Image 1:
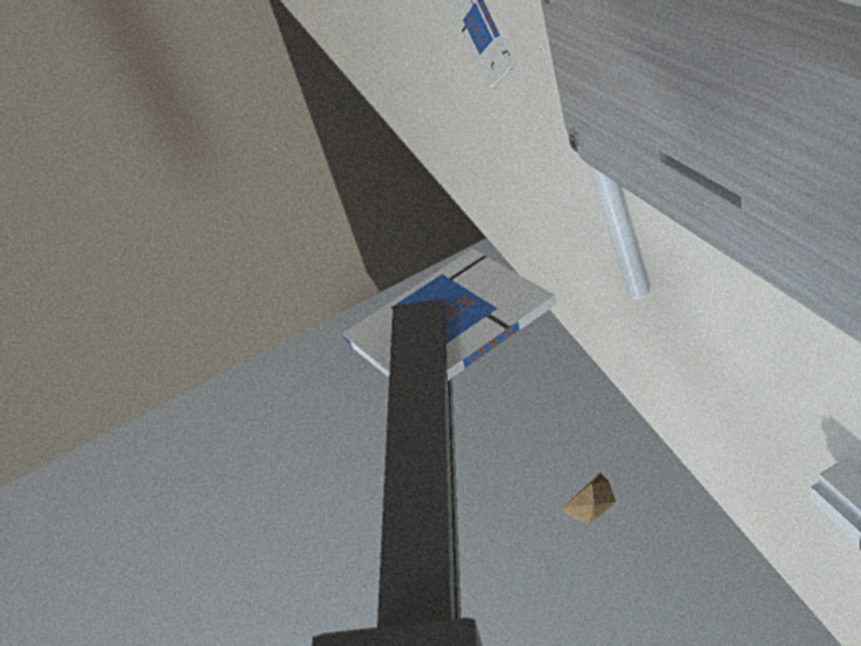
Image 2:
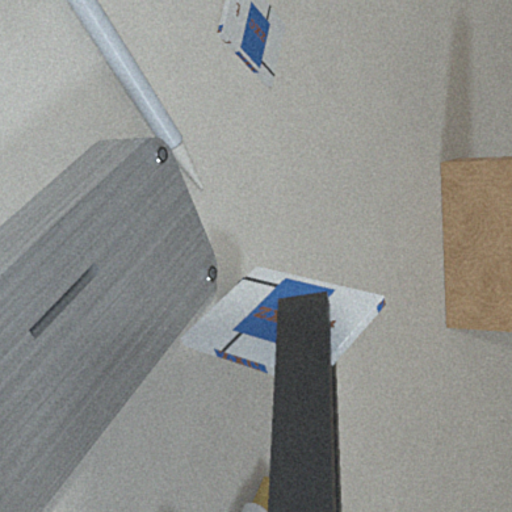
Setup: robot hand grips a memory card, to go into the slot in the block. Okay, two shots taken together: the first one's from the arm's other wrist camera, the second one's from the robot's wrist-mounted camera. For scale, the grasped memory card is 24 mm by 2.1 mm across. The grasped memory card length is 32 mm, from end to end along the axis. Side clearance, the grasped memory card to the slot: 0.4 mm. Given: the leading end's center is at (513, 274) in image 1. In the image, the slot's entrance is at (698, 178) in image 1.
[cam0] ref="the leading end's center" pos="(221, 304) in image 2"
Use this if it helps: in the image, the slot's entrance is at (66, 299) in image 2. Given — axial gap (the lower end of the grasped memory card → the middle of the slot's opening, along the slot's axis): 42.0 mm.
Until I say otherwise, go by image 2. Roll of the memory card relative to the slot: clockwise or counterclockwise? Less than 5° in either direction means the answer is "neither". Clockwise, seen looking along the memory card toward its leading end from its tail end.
neither

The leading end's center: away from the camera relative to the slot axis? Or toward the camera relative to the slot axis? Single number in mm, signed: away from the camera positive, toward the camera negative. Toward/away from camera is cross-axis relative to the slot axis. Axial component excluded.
0.3

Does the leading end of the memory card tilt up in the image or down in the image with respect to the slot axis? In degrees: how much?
Up, 9°

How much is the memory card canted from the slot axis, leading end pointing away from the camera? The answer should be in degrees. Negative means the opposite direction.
8

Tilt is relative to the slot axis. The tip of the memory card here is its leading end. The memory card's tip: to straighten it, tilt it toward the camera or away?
Toward, by 8°.
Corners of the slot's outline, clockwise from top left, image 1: (658, 149), (740, 196), (741, 209), (660, 161)
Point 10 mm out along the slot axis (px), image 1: (655, 200)
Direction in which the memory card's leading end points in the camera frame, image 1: [0.78, -0.52, 0.34]
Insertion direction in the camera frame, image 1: [0.87, -0.46, 0.16]
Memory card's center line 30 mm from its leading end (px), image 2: (341, 337)
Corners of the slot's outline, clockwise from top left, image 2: (95, 261), (100, 271), (35, 340), (28, 330)
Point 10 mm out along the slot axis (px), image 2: (99, 301)
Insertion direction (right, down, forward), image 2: [-0.87, -0.05, 0.48]
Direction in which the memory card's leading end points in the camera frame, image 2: [-0.78, -0.21, 0.59]
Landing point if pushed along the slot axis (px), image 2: (67, 295)
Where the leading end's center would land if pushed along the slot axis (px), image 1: (695, 178)

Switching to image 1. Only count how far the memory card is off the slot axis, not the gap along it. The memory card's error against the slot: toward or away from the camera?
Away
